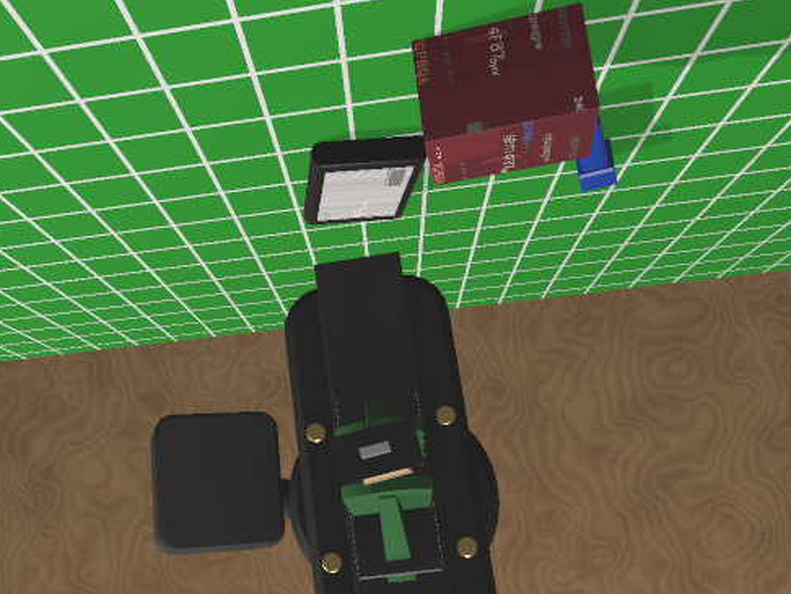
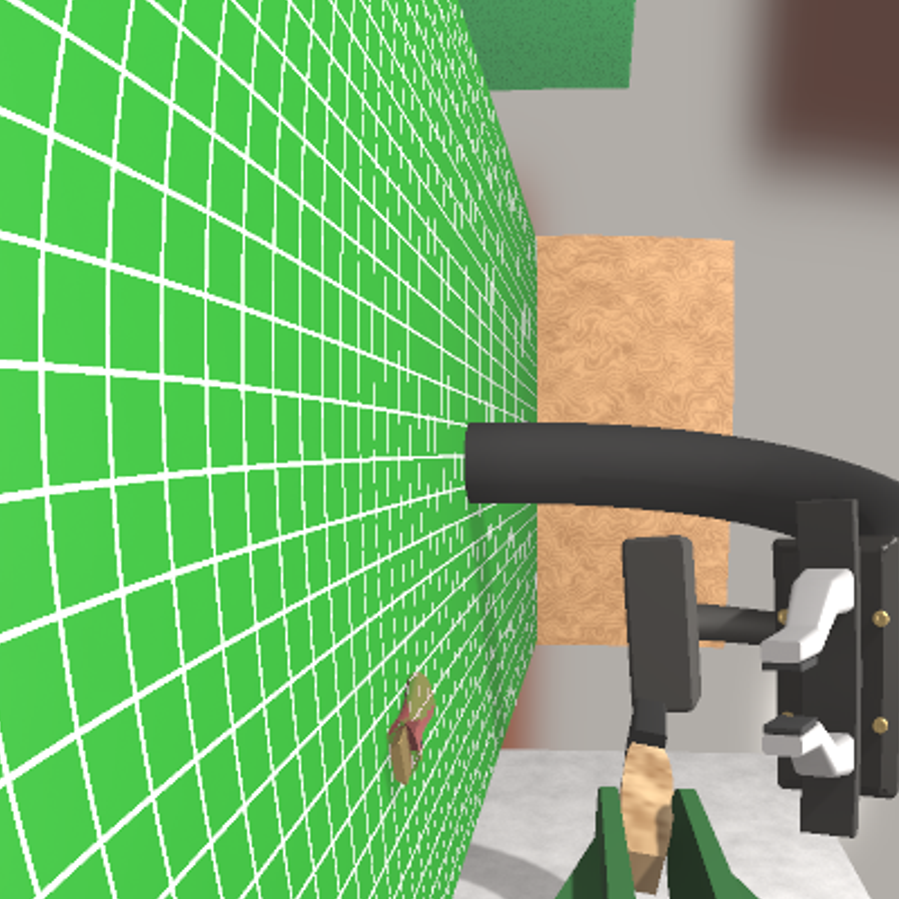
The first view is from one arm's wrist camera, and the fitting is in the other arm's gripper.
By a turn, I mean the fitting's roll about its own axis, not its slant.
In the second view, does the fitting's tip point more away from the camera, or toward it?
away
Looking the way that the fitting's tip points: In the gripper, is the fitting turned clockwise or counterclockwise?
clockwise
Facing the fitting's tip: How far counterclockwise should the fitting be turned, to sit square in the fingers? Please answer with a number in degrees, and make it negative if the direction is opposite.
-7
